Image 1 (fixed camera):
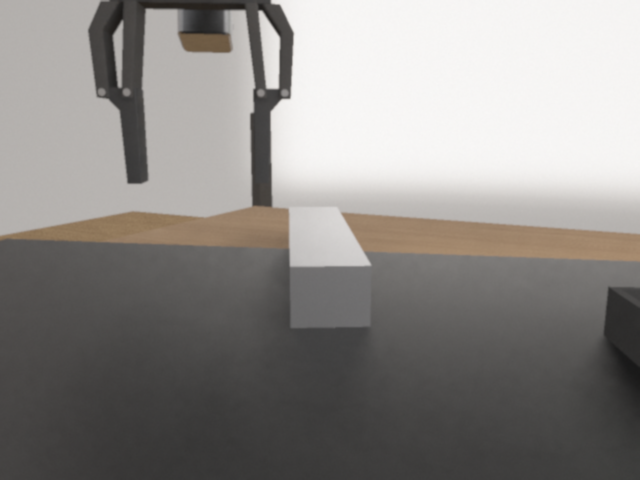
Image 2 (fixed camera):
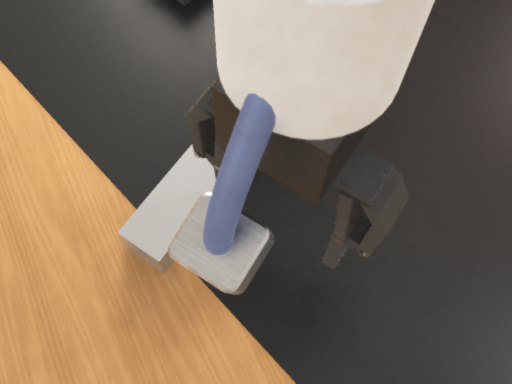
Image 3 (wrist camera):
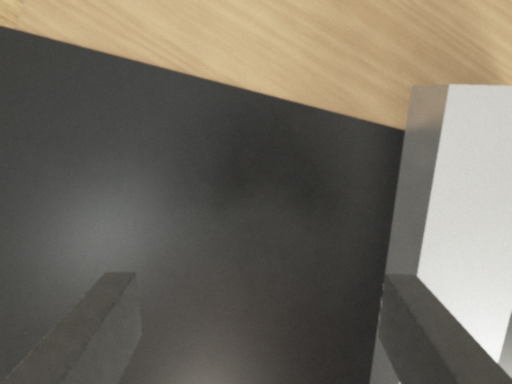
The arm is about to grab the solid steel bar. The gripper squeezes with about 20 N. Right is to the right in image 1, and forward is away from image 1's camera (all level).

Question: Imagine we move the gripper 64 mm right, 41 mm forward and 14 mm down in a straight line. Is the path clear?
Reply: Yes.
